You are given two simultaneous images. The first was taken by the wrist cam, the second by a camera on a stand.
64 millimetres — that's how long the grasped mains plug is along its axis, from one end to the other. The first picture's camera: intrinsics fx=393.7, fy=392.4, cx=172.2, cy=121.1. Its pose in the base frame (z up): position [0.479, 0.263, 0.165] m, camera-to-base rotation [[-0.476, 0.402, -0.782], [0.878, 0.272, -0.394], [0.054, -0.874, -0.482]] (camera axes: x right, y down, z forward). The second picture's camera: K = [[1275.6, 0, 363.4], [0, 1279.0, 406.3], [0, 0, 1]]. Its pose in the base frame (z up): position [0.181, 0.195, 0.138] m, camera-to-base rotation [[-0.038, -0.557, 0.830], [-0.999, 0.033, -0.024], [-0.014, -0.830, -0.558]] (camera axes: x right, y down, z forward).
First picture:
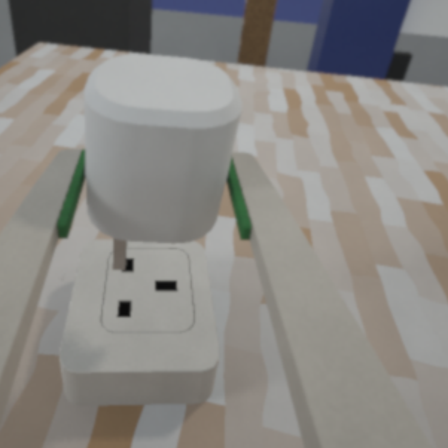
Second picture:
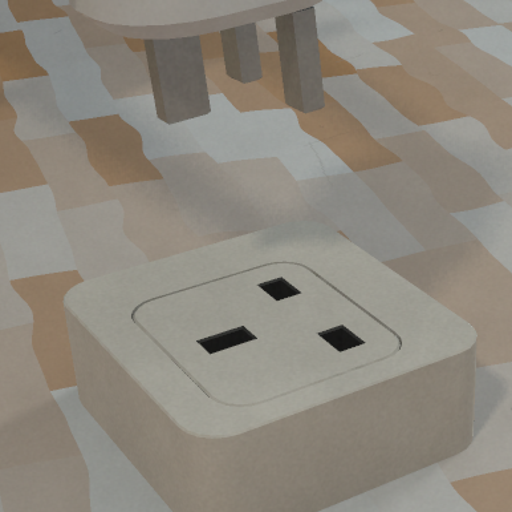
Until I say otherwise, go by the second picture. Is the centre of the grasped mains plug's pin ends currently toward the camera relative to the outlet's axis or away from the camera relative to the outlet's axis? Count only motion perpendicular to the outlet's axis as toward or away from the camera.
Away
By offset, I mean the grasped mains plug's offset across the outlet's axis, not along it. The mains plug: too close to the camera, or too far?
Too far
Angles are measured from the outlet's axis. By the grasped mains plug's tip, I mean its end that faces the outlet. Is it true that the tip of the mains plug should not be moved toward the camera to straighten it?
Yes
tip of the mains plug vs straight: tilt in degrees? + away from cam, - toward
-2°
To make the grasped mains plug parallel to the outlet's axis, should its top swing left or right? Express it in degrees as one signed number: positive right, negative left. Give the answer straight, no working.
+4
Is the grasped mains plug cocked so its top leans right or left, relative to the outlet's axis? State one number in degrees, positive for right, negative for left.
-4
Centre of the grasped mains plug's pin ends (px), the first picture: (149, 238)
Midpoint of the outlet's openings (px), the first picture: (148, 285)
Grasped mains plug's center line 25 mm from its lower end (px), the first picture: (154, 186)
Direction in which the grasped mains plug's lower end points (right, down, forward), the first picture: [-0.10, 0.84, 0.54]
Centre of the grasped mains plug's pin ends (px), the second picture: (224, 106)
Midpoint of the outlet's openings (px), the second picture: (263, 327)
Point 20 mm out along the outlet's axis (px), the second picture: (257, 226)
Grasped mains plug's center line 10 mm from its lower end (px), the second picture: (215, 47)
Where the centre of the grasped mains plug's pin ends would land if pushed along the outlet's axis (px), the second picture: (240, 303)
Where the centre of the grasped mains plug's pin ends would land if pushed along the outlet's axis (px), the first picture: (146, 306)
